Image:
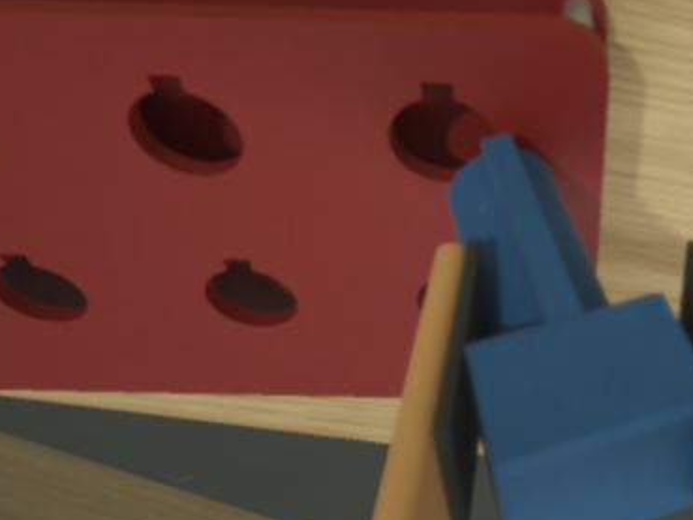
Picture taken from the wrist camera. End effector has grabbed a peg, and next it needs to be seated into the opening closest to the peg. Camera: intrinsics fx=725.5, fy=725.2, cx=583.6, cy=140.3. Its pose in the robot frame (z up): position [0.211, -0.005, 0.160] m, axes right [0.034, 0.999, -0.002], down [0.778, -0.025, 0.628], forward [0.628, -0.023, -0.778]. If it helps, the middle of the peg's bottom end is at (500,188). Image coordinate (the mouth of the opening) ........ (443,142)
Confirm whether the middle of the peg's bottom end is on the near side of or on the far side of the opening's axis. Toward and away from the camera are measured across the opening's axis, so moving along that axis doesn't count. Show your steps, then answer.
Tip at (500,188), opening at (443,142)
Gap along the axis ≈ 4.0 mm
Pushed straight in, it lands at (502,173)
Its miss has a component of 20.6 px to the far side
Scale that way ≈ 4.25 px/mm
Offset = 20.6 / 4.25 = 4.8 mm
So: far side
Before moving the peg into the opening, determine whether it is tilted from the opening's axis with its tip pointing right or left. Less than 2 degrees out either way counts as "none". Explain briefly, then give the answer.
Tip at (500,188)
50 mm back along its center line: (593,446)
If it were straight, that would be at (462,465)
The difference has a component of 125.7 px right
At about 7.96 px/mm, that's 125.7 / 7.96 = 15.8 mm
Its rear end leans asin(15.8 / 50) = 18° that way, so its tip points left
So: left
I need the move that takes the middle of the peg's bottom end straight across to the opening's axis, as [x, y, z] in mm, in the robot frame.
[-7.6, -9.5, 0.0]
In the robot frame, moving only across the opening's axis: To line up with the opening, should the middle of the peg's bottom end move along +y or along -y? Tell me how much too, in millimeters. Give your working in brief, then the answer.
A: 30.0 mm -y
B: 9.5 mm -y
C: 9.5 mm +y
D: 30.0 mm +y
Move right ≈ -11.2 mm, along [0.26, 0.96, 0.00]
Move to the far side ≈ -4.9 mm, along [0.96, -0.26, 0.00]
y: -11.2 × 0.96 + -4.9 × -0.26 = -9.5 mm
So: B
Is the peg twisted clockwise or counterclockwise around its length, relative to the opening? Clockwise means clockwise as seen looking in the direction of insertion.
counterclockwise
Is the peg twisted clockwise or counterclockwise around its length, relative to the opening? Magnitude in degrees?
counterclockwise, 2 degrees
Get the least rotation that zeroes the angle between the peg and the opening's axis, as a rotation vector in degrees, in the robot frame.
[19, -1, 0]
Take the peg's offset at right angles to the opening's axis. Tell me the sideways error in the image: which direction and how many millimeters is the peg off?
Right, 11.2 mm
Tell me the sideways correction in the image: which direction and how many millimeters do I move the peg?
Left, 11.2 mm
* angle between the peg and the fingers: 19 degrees
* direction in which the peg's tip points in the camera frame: [-0.32, -0.60, 0.73]
